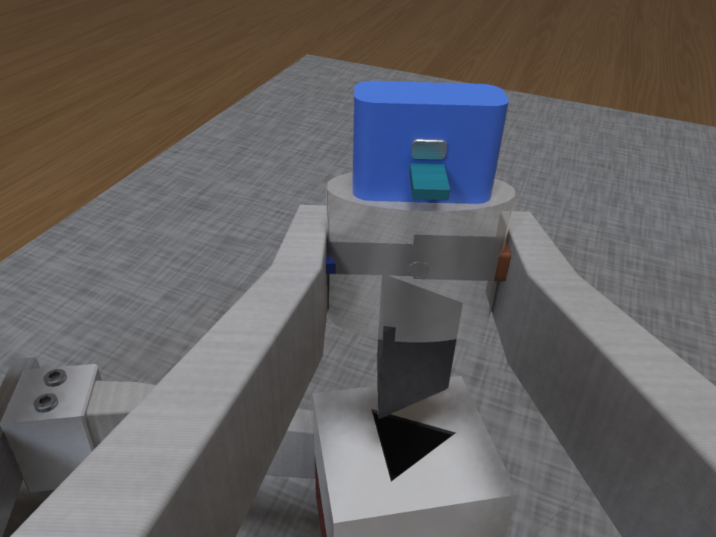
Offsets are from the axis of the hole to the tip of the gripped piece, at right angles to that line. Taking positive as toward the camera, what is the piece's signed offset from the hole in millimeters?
-2.4 mm

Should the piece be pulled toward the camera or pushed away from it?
pulled

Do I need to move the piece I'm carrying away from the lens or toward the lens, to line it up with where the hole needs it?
I need to move it toward the lens.

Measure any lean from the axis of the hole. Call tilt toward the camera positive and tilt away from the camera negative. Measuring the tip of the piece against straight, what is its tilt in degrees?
-3°

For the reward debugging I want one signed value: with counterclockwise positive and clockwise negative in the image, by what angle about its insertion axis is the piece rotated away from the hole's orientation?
-11°

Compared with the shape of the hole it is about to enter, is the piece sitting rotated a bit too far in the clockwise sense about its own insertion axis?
Yes

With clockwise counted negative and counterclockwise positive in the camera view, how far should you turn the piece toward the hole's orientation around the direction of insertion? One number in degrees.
+11°

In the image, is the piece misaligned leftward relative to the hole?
Yes

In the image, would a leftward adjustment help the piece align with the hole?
No

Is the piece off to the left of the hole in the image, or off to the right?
It's off to the left.
